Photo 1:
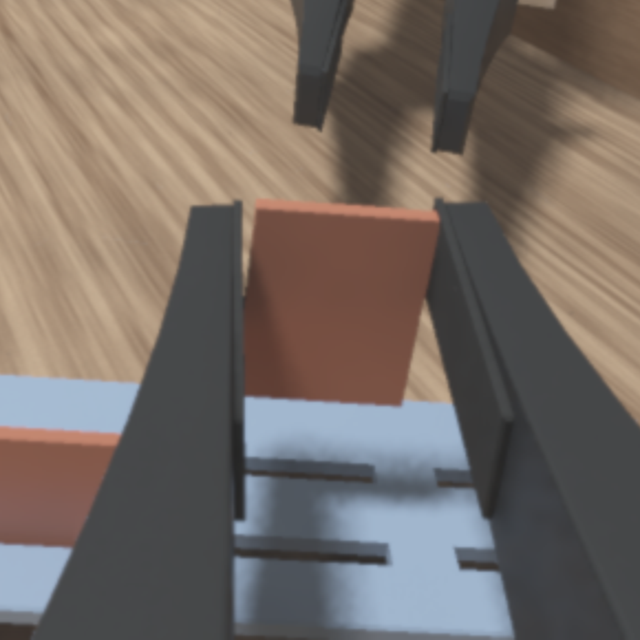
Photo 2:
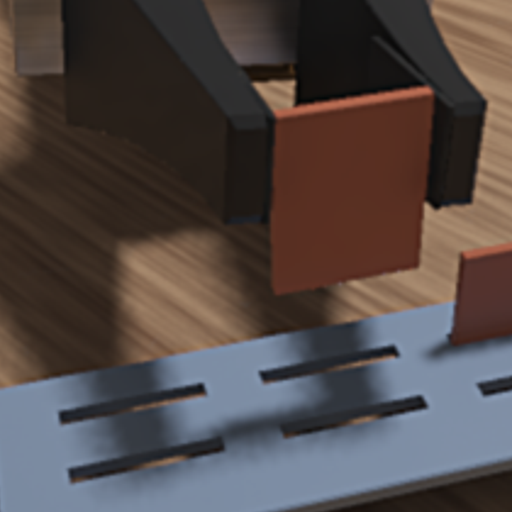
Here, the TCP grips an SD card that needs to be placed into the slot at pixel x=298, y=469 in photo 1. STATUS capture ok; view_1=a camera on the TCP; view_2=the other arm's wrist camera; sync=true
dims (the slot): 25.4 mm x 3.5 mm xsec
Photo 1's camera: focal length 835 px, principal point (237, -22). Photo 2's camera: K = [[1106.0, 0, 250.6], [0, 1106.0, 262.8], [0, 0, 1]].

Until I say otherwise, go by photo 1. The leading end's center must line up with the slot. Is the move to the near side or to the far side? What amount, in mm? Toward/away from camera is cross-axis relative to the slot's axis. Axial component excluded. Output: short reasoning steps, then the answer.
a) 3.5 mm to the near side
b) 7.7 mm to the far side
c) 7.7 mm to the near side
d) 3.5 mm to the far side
Photo 1: leading end at (317, 396), slot at (298, 469)
Photo 2: leading end at (346, 278), slot at (354, 416)
Let g be the gap along the axis, d the offset away from photo 1's camera, and s the offset to the right in photo 1
s ≈ 1.2 mm
In photo 1 it looks 9.4 mm out along the axis: 0.65 g + 0.76 d = 9.4
In photo 2 it looks 21.7 mm out along the axis: 0.7 g - 0.71 d - 0.1 s = 21.7
Solving: g = 23.4 mm, d = -7.7 mm
Final answer: b
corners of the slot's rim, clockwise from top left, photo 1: (219, 454), (374, 464), (377, 483), (219, 474)
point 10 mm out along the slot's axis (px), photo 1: (305, 422)
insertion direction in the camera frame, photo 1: [-0.09, 0.94, 0.33]
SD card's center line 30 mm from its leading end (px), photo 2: (351, 113)
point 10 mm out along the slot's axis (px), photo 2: (356, 372)
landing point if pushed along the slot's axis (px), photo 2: (342, 384)
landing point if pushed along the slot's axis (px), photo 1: (298, 514)
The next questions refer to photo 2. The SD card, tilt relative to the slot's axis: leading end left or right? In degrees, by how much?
0°
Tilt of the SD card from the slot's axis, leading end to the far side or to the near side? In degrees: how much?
0°
